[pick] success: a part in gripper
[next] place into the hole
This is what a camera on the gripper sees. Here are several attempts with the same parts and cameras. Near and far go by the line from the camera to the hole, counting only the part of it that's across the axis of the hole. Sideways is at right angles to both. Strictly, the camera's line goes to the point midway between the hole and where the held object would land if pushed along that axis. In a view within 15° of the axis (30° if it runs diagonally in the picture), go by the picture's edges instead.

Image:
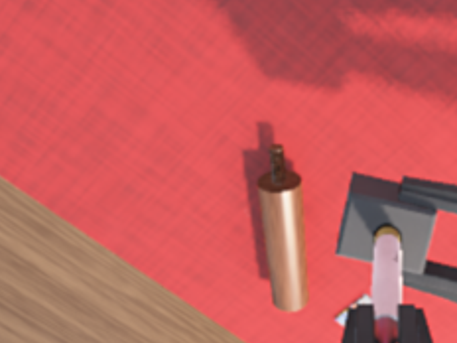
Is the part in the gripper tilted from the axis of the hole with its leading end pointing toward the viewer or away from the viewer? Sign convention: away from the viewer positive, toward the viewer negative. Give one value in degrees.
-0.9
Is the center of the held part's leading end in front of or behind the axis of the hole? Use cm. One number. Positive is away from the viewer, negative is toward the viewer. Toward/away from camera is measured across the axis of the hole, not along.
0.0

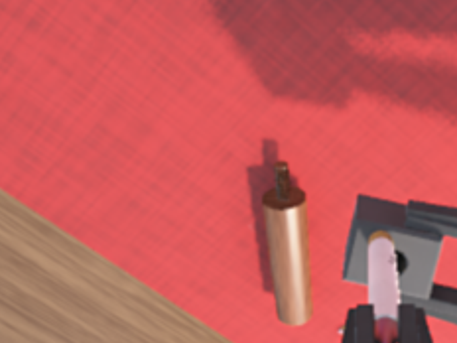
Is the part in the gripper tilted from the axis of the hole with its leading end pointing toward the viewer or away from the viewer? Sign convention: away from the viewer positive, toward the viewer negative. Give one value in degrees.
0.7
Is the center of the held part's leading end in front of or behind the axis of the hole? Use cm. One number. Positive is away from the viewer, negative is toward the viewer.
-0.9

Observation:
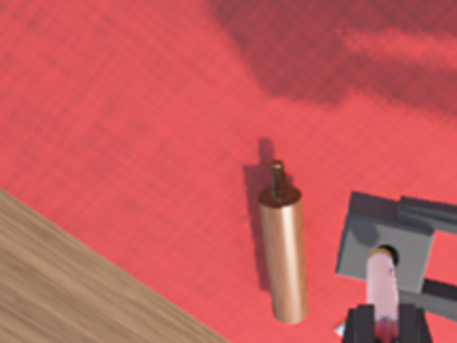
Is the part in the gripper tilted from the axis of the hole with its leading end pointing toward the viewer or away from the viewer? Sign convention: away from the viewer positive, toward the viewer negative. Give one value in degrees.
4.5
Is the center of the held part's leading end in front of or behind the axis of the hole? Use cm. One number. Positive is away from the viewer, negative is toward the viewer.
-0.1

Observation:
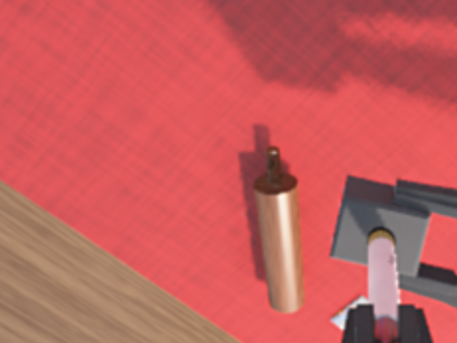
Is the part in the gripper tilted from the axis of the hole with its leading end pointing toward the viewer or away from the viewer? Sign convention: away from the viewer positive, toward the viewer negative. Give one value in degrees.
0.0
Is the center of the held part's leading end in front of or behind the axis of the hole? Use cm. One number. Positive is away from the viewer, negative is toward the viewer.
0.0

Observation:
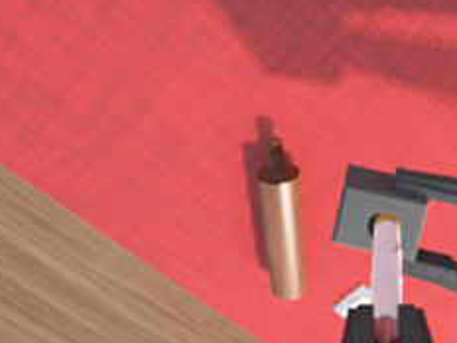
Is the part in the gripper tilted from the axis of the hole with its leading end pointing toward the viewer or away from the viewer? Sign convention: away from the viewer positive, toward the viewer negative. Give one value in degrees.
-4.7
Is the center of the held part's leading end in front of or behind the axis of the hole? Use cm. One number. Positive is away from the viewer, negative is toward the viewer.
-0.5

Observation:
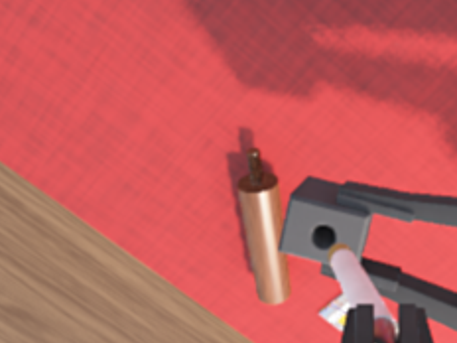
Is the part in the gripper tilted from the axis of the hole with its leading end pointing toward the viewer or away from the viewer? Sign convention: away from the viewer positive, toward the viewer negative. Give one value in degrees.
10.2
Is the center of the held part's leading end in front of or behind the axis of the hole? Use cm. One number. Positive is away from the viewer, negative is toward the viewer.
-0.5

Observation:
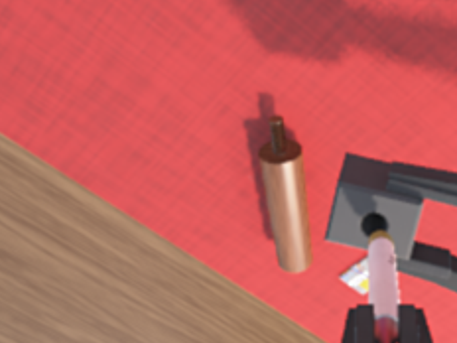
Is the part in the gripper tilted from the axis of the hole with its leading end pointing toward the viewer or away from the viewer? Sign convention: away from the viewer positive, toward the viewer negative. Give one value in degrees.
6.8
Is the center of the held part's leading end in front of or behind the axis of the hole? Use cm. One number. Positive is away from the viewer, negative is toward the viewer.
0.4

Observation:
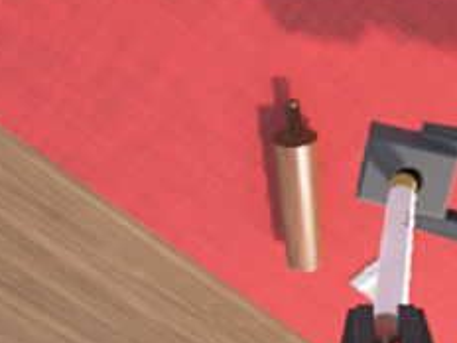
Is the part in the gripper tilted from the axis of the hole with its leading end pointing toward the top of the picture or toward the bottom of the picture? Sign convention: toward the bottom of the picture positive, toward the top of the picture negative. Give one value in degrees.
-15.6
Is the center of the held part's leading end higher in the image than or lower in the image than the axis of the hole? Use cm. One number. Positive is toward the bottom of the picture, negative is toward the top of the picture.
0.1
